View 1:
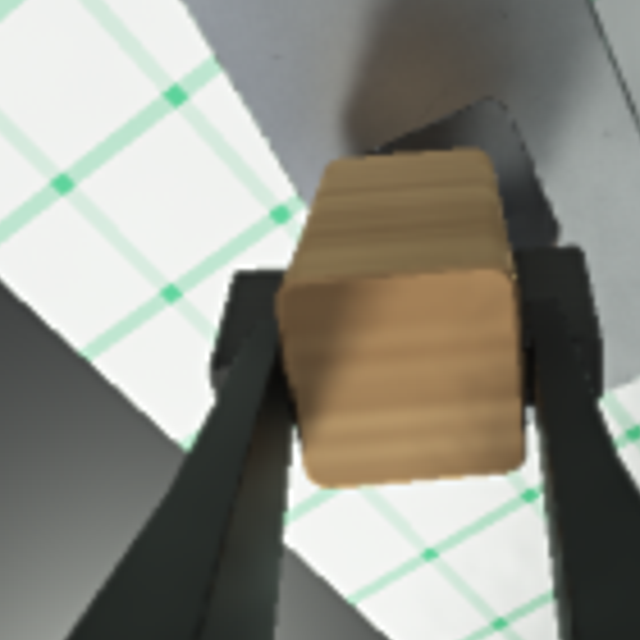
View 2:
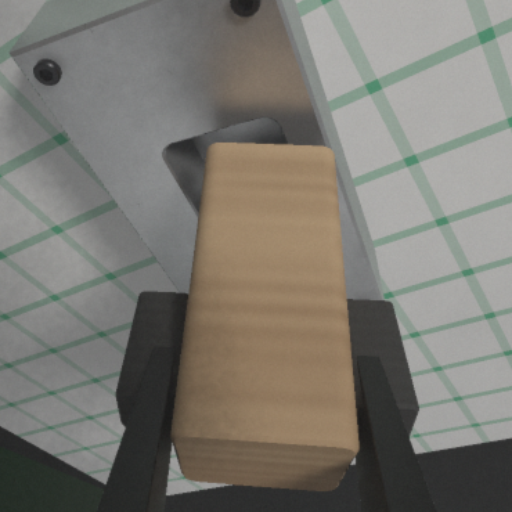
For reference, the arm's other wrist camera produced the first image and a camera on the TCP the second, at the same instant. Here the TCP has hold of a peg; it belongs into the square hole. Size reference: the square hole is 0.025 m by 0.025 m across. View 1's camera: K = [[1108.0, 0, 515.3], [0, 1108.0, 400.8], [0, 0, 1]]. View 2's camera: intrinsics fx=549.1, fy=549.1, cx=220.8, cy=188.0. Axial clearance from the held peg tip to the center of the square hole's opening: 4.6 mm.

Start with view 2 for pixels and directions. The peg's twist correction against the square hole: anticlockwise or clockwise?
The twist correction is anticlockwise.
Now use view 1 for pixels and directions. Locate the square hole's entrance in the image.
(457, 205)
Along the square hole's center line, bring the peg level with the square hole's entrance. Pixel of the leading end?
(415, 222)
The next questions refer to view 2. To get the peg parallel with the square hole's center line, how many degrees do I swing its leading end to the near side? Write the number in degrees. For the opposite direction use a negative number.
-7.2
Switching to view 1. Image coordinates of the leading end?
(414, 235)
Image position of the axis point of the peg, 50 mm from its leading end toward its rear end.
(407, 371)
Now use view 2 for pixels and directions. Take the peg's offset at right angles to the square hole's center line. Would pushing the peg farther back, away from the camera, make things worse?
No
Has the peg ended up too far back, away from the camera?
No
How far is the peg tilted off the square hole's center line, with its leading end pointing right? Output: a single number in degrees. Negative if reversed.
0.6
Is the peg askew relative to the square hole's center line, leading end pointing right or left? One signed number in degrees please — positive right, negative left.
0.6
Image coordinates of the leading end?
(268, 184)
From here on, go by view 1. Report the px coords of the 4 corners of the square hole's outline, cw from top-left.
(342, 168), (497, 94), (566, 240), (420, 305)
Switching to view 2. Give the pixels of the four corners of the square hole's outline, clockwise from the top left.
(159, 148), (274, 115), (309, 203), (206, 228)
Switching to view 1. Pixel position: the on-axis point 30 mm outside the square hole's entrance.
(462, 296)
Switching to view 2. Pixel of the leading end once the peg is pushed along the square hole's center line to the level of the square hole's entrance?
(268, 170)
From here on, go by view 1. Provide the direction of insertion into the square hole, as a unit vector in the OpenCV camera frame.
[-0.06, -0.54, 0.84]
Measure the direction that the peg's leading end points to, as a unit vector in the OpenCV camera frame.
[-0.07, -0.43, 0.90]
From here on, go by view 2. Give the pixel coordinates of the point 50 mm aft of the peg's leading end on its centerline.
(261, 443)
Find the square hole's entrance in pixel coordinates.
(237, 177)
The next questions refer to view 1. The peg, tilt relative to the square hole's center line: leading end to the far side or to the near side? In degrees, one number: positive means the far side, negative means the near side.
7.2
